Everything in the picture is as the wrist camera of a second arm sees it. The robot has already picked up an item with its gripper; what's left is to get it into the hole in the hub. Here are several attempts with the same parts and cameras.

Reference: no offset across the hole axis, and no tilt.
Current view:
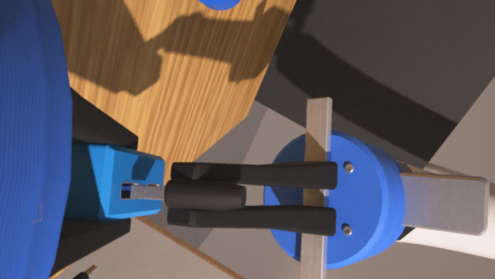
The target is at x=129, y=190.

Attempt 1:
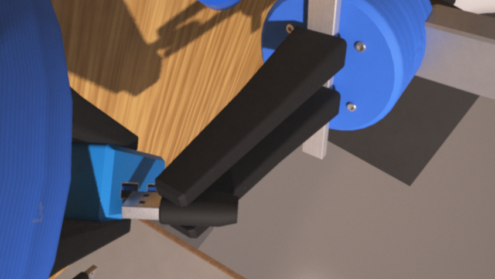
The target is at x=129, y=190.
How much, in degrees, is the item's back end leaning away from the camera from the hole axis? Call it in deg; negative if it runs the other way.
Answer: 10
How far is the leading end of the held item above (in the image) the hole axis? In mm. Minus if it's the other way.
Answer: -4
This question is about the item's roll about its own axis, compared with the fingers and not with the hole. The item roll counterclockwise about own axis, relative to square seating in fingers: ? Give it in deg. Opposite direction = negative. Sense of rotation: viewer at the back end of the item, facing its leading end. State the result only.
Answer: -26

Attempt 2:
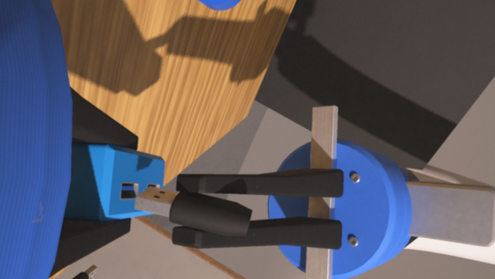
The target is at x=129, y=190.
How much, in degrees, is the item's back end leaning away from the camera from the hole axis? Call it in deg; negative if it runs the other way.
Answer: 5
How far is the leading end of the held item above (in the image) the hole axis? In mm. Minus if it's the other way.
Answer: -2
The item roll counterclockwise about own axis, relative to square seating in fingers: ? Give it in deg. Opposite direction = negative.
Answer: 16
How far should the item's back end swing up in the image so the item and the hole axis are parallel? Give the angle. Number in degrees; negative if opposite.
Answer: 10

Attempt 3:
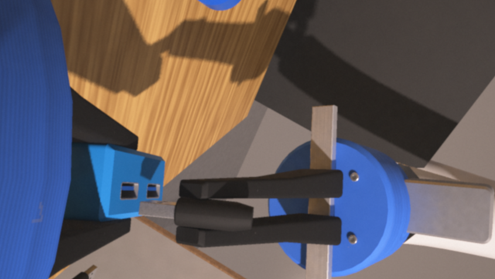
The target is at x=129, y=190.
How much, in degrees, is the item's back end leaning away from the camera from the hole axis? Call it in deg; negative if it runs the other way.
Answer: 5
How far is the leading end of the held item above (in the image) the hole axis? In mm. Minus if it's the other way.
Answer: -5
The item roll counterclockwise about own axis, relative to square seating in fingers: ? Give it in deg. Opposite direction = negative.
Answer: 0
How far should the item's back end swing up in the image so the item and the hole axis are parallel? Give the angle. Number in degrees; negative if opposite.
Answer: 3

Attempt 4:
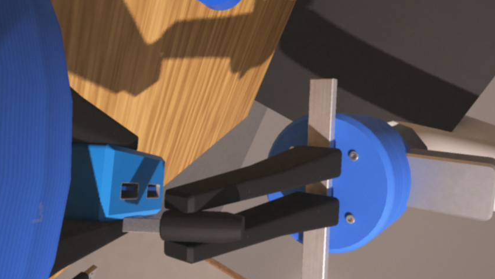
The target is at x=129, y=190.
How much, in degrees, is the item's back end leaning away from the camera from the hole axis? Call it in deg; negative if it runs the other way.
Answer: 3
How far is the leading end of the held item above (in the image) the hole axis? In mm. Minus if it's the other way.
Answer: -11
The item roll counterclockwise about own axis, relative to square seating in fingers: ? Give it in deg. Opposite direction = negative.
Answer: -11
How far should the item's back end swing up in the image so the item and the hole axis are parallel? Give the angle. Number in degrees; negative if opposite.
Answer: -1

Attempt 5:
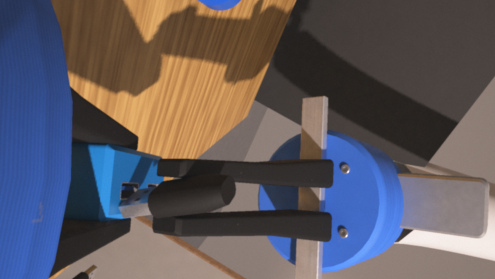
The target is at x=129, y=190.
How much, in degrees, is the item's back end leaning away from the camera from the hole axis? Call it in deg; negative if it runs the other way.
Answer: -15
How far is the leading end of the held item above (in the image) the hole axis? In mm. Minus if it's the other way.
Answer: -4
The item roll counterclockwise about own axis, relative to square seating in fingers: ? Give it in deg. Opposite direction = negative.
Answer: 30
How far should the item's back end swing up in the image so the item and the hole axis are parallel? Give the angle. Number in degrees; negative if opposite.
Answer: -9

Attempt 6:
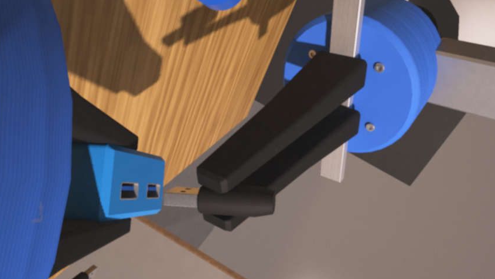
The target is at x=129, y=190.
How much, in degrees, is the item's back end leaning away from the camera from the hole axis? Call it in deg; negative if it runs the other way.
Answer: -1
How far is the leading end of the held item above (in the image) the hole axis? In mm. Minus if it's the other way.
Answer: -1
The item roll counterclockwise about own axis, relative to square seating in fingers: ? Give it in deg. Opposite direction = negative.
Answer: -30
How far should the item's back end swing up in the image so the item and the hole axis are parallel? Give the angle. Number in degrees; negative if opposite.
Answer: 1

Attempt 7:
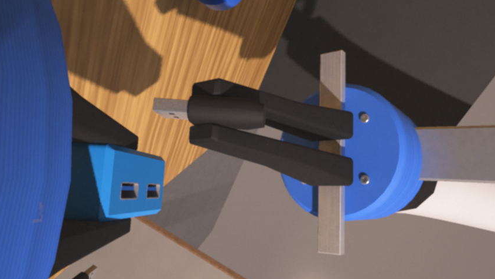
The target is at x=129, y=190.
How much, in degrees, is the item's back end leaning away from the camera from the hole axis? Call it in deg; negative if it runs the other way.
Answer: 2
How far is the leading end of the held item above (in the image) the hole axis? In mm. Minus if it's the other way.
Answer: 29
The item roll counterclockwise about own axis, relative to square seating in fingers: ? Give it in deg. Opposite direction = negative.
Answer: 0
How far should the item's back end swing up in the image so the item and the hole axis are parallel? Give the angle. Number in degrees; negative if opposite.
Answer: 2
